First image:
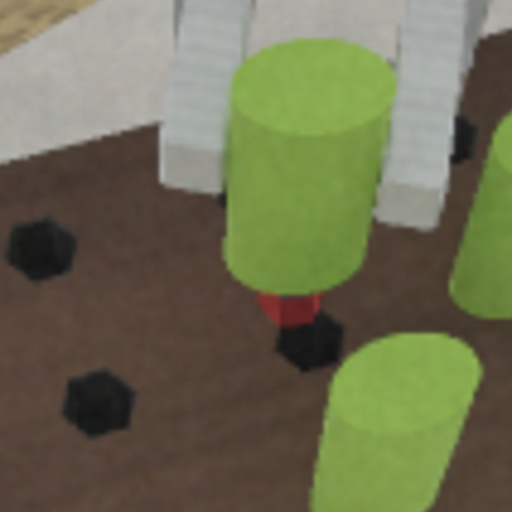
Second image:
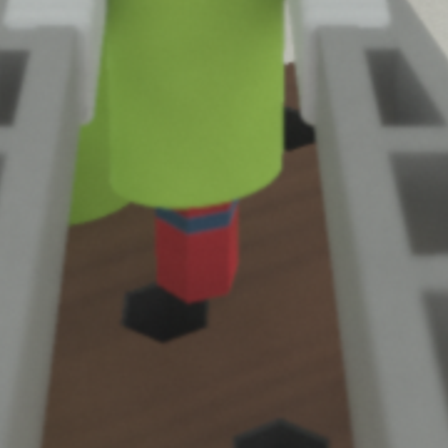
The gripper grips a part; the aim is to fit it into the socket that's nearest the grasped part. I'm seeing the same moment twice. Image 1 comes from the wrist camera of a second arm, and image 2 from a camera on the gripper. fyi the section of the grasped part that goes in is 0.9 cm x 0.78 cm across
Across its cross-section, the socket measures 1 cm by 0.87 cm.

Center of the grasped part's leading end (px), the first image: (290, 300)
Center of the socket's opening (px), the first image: (310, 339)
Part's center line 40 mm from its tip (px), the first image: (308, 136)
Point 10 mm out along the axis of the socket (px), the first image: (315, 306)
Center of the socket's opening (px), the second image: (165, 309)
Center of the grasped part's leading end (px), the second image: (197, 276)
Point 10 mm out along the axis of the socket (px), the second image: (164, 233)
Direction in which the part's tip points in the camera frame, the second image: [0.00, 0.93, 0.38]
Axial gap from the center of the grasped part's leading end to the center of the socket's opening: 6.1 mm
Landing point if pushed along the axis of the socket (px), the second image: (197, 323)
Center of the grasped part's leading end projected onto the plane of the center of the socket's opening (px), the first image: (287, 321)

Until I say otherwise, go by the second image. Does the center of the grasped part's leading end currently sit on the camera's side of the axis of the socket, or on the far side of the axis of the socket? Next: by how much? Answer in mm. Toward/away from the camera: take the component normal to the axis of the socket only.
Camera's side, 2.2 mm

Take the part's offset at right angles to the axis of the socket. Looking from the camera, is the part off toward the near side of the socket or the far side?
Near side

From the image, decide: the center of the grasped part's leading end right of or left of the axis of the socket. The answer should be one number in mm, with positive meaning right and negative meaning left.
3.4

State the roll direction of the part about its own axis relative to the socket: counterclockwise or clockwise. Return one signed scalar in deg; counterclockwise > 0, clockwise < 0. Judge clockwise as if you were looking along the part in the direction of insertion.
-10.7

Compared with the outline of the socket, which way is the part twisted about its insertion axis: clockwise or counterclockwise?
It's twisted clockwise.
